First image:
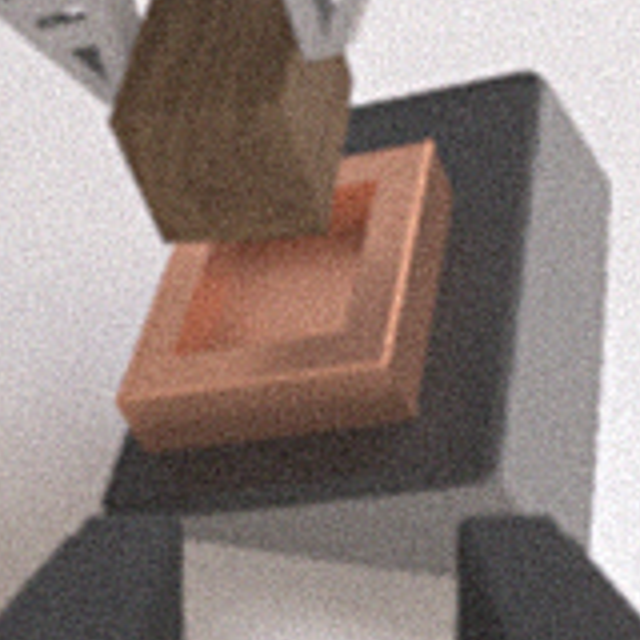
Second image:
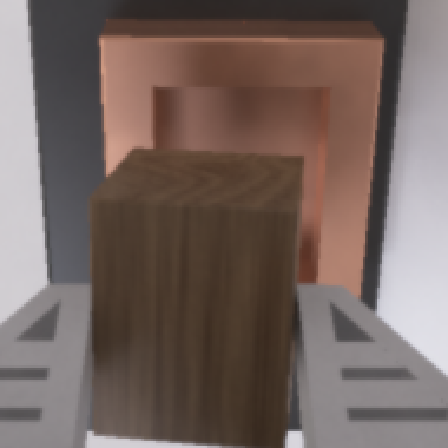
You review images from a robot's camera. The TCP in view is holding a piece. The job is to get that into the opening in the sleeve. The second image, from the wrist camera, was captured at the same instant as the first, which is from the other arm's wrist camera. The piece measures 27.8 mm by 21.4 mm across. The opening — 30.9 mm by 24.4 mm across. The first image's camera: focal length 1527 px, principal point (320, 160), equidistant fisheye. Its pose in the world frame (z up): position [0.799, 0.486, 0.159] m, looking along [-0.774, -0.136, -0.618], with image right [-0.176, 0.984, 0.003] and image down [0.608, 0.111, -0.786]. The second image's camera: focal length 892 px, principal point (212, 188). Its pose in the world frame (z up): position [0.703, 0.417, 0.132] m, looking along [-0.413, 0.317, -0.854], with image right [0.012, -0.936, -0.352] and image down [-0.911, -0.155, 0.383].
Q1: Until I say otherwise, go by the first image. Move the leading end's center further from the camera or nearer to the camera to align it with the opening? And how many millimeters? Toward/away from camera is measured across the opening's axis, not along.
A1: 0 mm
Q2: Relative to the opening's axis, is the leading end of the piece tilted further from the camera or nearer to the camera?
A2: further
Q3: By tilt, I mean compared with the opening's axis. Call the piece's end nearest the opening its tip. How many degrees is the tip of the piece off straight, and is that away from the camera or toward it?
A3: 10.8°, away from the camera
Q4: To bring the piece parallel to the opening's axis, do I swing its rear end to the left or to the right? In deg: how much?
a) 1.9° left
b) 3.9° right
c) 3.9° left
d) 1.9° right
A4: c
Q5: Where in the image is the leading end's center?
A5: (262, 162)
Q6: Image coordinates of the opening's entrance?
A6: (278, 265)
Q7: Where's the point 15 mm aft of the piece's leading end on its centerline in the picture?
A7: (230, 76)
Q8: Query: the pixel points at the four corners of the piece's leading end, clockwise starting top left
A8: (205, 96), (355, 82), (327, 236), (163, 246)
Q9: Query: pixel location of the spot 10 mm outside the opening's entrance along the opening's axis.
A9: (249, 209)
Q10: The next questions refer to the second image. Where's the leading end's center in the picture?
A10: (216, 255)
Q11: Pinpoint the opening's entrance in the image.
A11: (238, 190)
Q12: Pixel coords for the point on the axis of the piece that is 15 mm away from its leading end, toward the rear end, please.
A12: (199, 303)
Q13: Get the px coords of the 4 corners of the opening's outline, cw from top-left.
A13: (151, 86), (330, 87), (317, 283), (155, 283)
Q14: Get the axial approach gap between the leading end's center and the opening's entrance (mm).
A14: 15
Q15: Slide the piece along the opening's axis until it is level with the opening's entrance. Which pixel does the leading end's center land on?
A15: (214, 204)
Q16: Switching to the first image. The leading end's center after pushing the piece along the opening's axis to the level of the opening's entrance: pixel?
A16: (305, 249)
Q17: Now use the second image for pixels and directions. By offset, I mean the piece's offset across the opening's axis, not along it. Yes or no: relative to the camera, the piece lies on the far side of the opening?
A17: Yes
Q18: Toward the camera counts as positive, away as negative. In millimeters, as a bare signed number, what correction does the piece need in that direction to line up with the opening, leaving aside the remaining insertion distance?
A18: 2
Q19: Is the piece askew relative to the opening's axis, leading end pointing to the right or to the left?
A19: right
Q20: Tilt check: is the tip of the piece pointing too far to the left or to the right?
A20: right
